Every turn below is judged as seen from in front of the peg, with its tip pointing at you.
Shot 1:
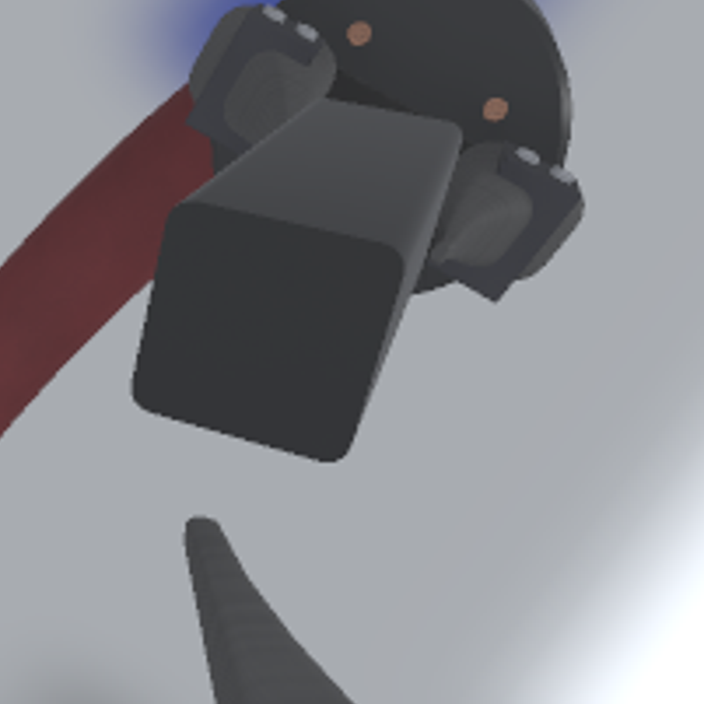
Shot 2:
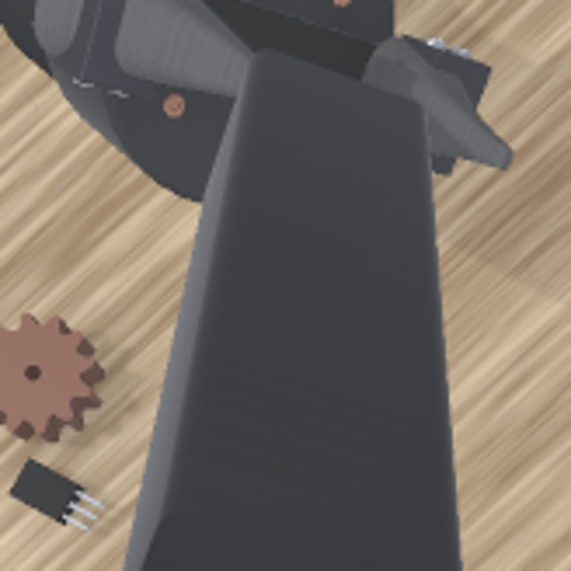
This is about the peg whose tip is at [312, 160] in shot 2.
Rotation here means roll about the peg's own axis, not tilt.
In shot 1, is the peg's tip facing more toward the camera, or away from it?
toward

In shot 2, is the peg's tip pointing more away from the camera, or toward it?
away

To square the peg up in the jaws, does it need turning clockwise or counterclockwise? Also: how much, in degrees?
18.8° clockwise

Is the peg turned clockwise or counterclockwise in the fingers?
counterclockwise
